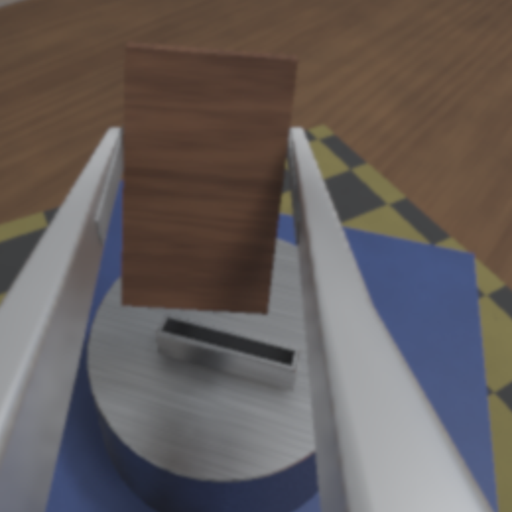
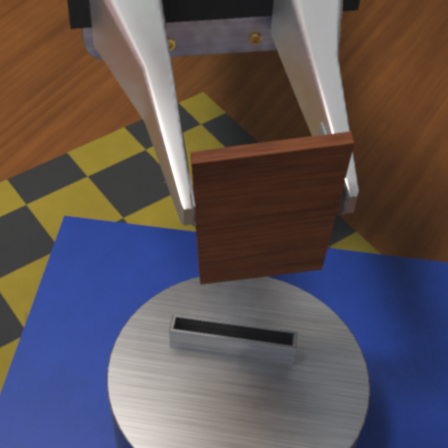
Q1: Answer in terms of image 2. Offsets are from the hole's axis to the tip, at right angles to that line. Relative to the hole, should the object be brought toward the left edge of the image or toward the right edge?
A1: It should be brought toward the left edge.
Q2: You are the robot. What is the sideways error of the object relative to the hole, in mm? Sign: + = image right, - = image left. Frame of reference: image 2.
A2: +7.3 mm
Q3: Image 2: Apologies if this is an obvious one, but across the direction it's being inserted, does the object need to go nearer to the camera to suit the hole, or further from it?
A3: nearer
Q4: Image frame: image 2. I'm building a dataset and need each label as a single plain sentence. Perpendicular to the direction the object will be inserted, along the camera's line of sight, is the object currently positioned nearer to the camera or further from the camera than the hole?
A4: It is positioned further from the camera.
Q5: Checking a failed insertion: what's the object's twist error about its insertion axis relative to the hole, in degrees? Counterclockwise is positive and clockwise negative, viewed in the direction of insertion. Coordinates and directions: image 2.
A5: 16°
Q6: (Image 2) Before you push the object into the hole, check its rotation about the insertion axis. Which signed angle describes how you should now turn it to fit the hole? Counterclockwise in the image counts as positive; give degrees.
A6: -16°
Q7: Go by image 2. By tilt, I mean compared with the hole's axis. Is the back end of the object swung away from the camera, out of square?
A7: No
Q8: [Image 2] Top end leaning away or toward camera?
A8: toward
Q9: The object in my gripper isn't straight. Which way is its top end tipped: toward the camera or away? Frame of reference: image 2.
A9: Toward the camera.
